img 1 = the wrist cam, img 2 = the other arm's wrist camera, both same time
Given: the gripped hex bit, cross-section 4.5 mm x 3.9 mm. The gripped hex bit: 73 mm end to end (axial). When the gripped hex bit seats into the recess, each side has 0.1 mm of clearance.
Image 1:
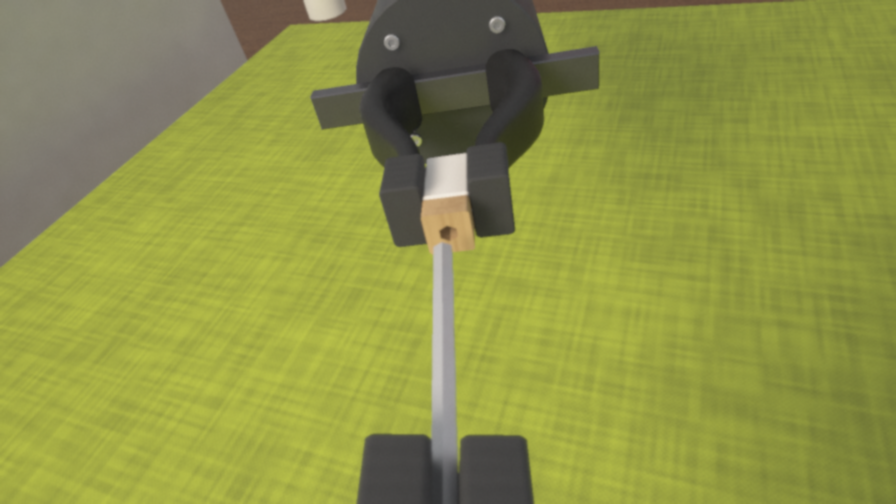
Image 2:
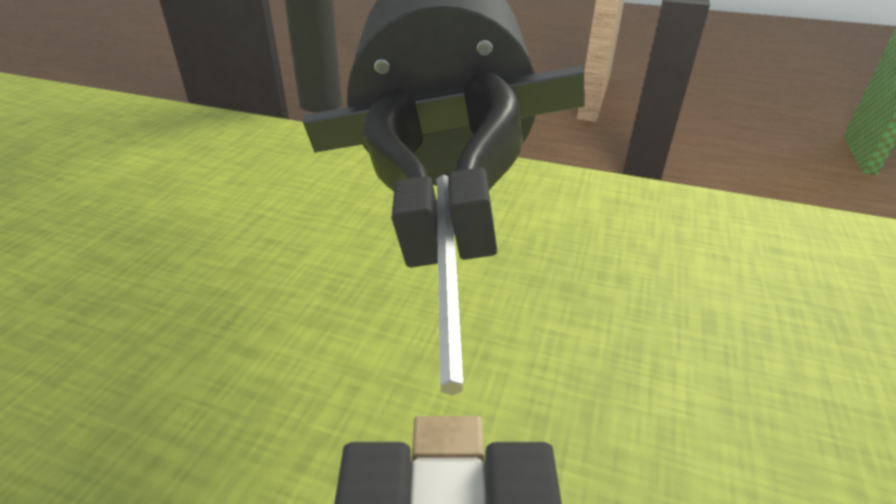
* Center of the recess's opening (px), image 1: [448, 233]
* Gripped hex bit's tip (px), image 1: [443, 248]
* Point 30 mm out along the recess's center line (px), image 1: [445, 332]
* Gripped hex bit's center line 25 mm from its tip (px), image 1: [444, 341]
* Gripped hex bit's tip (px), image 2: [451, 388]
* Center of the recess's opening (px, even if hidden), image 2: [447, 436]
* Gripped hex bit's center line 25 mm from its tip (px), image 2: [448, 294]
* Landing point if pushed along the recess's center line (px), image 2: [451, 428]
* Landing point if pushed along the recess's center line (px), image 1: [444, 226]
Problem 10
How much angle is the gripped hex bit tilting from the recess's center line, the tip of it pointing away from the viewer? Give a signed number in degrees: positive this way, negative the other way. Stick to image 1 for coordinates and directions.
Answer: -3
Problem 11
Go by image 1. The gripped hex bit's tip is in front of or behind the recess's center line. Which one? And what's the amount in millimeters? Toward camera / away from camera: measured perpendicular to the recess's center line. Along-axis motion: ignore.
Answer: In front, 2.0 mm
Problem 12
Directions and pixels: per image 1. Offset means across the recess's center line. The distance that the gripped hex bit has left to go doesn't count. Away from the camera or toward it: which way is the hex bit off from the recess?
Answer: toward
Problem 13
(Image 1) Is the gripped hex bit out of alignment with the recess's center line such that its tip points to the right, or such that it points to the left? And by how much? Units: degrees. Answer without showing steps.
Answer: Left, 2°
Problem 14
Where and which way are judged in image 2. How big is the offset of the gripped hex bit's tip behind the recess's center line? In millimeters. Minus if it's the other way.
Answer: -2.2
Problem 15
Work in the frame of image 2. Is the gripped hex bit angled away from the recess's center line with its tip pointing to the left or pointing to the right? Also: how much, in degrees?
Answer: Right, 1°
